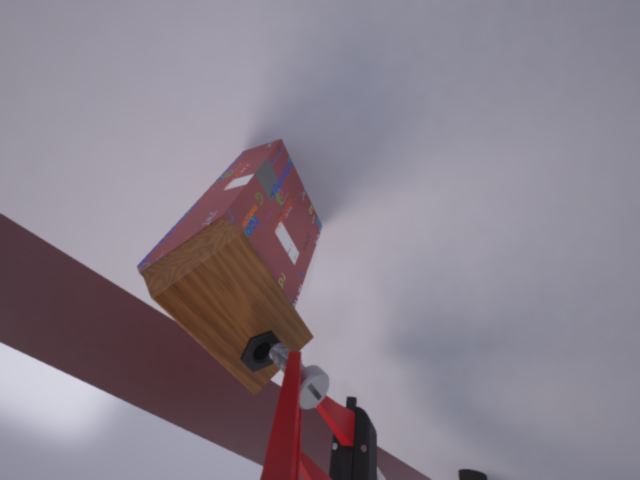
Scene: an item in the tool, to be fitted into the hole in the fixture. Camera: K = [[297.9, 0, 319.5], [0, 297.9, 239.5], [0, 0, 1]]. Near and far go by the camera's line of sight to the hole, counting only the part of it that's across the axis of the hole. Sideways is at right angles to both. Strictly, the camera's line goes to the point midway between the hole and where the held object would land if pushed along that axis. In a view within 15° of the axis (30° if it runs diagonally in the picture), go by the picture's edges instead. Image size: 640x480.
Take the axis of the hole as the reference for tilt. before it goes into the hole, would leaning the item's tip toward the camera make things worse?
no

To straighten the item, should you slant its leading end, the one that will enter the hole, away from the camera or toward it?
toward
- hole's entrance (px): [263, 352]
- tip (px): [277, 351]
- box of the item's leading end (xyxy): [269, 343, 284, 359]
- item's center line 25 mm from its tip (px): [307, 384]
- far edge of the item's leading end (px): [280, 355]
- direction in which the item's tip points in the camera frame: [-0.59, -0.22, 0.78]
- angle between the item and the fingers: 36°
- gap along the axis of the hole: 3 mm
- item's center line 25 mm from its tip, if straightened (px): [308, 387]
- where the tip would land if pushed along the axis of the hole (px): [273, 347]
